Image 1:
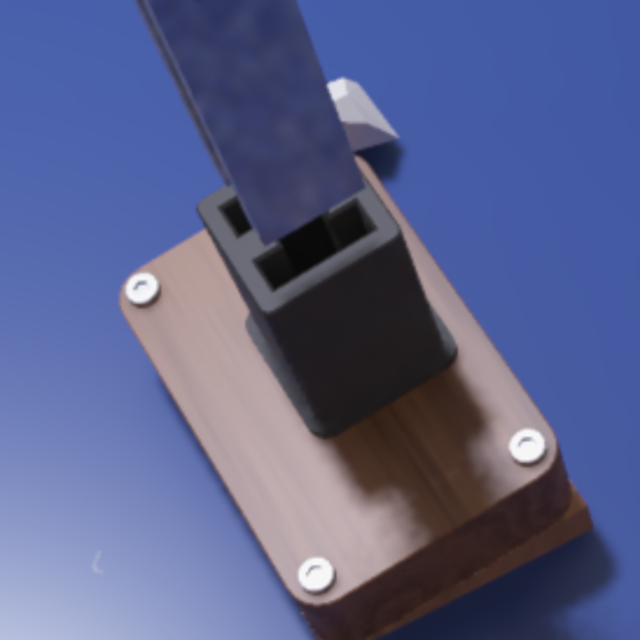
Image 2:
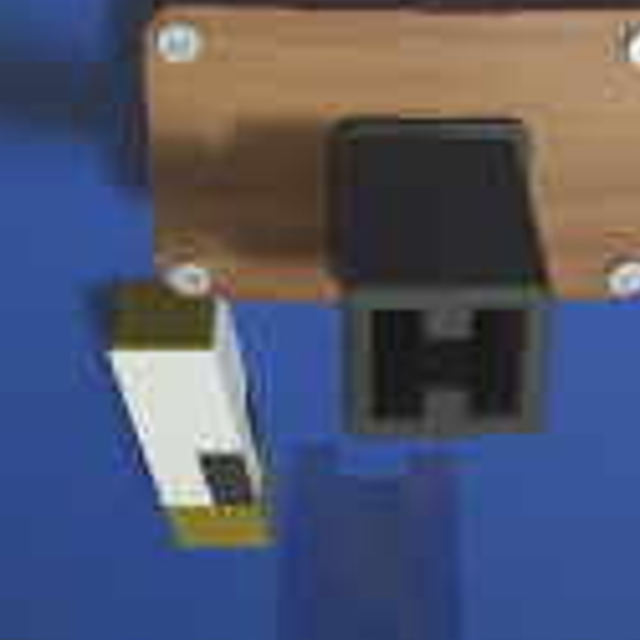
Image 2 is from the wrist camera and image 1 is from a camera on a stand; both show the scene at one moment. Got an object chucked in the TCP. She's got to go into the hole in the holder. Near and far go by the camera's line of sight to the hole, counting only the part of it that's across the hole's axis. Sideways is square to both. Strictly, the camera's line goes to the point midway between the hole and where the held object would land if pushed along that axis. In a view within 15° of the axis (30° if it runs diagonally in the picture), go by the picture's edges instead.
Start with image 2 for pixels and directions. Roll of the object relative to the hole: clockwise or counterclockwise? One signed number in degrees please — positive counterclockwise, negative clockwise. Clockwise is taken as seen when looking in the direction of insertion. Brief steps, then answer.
Across its tip, its midline runs from [294, 496] to [451, 501]
Matched to the hole, that would run from [294, 496] to [451, 500]
So it's rolled about 1° clockwise
Answer: -1
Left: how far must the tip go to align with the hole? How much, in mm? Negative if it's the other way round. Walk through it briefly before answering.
Tip at [372, 499], hole at [446, 367]
Gap along the axis ≈ 24.8 mm
Pushed straight in, it lands at [368, 368]
Its miss has a component of 78.4 px left
Scale that way ≈ 7.97 px/mm
Offset = 78.4 / 7.97 = 9.8 mm
Answer: -9.8
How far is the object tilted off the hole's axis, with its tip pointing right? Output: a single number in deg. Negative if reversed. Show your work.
Tip at [372, 499]
10 mm back along its center line: [371, 561]
If it were straight, that would be at [375, 561]
The difference has a component of 3.4 px left
At about 9.56 px/mm, that's 3.4 / 9.56 = 0.4 mm
Its back end leans asin(0.4 / 10) = 2° that way, so its tip points right
Answer: 2
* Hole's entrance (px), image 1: [296, 218]
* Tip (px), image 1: [288, 175]
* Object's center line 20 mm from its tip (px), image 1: [256, 101]
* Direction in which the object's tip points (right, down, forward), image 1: [0.18, 0.36, 0.92]
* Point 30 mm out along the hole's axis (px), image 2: [465, 529]
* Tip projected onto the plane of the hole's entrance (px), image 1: [326, 260]
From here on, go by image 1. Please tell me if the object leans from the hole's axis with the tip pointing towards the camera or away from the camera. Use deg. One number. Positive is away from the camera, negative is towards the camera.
2
